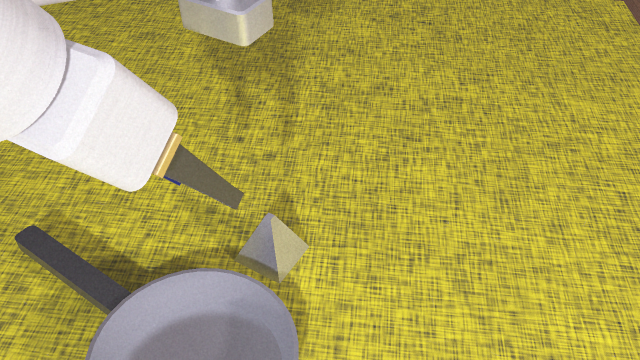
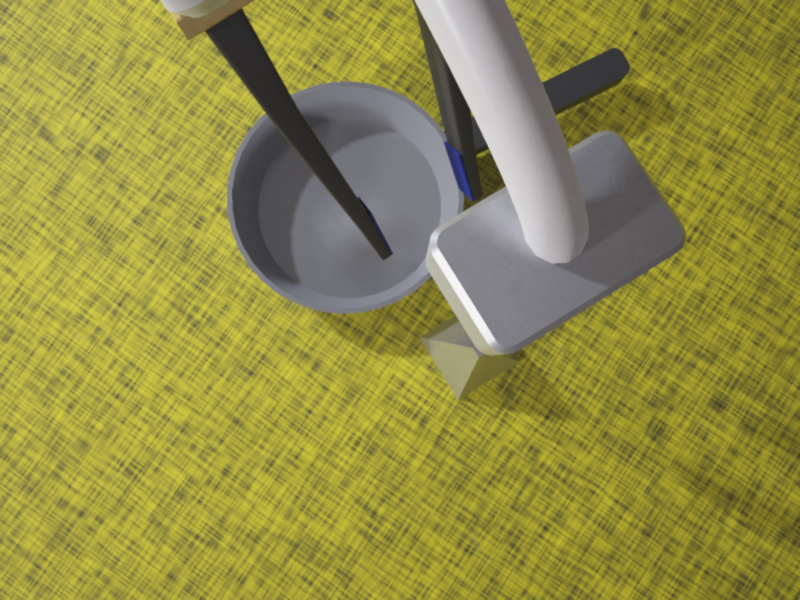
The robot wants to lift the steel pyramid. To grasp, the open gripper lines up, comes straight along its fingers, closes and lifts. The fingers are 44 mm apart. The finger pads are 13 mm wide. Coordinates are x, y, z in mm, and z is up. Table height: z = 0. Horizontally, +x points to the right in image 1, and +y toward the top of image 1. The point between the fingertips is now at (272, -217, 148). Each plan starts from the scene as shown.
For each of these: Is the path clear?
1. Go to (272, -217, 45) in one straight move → Yes.
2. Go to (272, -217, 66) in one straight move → Yes.
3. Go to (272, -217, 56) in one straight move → Yes.
